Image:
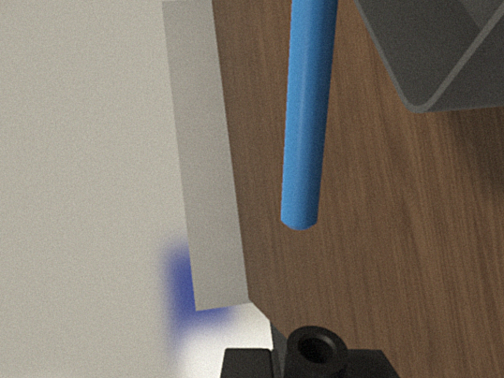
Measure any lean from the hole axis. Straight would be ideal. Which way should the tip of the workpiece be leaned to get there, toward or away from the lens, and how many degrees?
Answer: Away from the lens, 4.0°

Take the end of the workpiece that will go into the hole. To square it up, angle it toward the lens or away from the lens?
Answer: Away from the lens

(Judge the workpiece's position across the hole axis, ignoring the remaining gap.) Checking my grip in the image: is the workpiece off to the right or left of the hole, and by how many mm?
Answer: Left, 4.9 mm

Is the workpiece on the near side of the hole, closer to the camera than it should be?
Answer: Yes

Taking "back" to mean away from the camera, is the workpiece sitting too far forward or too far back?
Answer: too far forward

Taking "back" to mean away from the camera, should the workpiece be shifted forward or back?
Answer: back

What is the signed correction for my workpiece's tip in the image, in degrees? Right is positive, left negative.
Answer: -1.7°

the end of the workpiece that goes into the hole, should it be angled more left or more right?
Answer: left
